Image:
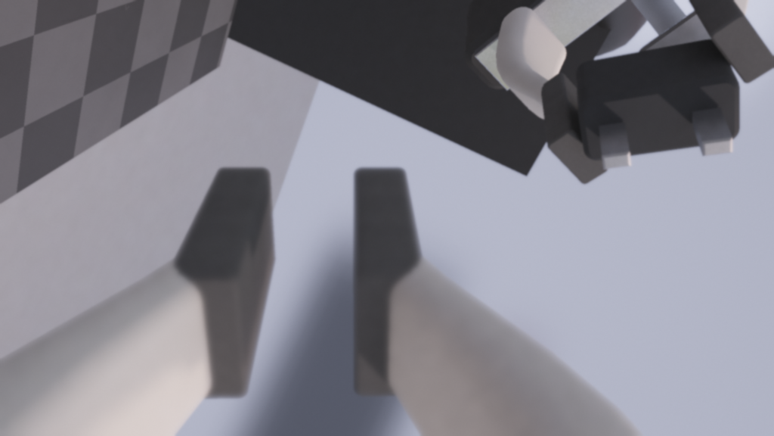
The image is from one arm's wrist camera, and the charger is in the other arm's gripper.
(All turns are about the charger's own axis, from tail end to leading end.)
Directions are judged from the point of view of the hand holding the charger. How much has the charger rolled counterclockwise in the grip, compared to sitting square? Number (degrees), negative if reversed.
+28
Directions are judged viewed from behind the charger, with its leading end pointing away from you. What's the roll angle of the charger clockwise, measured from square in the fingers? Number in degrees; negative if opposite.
-28
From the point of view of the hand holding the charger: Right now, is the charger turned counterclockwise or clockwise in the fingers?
Counterclockwise
